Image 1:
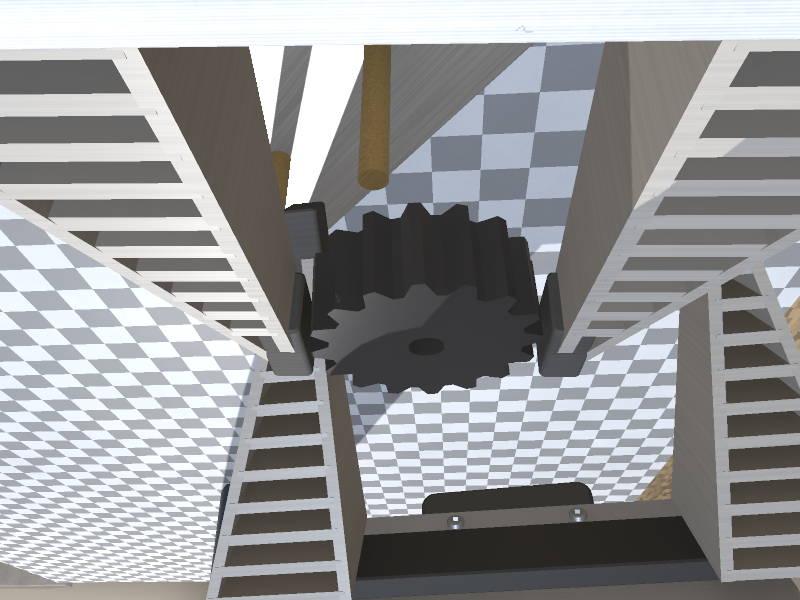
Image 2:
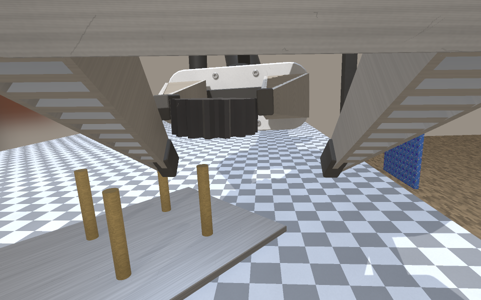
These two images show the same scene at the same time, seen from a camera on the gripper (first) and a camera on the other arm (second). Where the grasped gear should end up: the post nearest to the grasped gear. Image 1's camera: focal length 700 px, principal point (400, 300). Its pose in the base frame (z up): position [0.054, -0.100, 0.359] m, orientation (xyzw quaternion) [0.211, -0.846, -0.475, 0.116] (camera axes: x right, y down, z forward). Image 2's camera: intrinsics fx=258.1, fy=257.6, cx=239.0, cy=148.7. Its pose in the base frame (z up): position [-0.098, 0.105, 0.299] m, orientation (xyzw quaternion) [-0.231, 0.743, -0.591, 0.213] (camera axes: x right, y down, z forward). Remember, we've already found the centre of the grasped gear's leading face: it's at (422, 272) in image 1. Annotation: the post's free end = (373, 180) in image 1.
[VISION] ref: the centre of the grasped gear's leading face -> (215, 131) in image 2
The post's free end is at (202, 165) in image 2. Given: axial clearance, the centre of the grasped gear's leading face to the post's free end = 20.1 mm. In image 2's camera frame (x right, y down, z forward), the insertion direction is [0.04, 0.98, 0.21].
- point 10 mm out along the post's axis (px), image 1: (372, 216)
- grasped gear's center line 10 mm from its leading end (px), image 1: (424, 313)
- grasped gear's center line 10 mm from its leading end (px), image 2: (214, 113)
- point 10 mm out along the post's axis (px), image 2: (200, 148)
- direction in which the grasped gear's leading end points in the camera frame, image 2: [0.01, 0.98, 0.21]
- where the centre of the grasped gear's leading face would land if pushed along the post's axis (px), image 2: (217, 168)
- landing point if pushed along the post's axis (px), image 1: (421, 196)
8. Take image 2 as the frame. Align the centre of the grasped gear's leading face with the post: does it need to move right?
no
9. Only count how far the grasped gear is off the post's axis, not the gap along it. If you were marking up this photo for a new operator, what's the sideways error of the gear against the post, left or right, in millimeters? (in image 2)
Right, 8.5 mm
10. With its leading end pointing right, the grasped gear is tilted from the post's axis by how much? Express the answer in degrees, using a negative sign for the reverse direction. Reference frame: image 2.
-2
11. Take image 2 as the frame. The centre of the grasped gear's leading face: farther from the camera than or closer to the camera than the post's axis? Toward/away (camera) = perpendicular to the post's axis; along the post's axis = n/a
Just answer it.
closer
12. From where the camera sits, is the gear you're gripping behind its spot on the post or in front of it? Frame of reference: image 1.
Behind
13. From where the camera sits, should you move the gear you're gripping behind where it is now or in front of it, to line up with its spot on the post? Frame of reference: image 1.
In front
